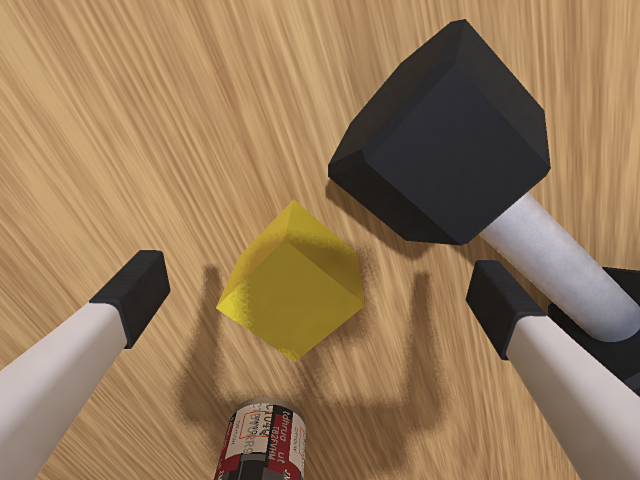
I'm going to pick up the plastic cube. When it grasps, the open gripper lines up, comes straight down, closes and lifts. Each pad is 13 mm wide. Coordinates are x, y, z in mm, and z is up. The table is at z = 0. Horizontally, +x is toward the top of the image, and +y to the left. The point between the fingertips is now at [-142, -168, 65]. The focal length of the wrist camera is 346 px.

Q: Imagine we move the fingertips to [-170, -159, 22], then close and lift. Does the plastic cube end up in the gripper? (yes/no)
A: yes

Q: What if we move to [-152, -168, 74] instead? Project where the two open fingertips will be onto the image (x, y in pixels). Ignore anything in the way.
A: [162, 313] and [473, 322]

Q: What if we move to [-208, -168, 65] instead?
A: [199, 409] and [438, 416]
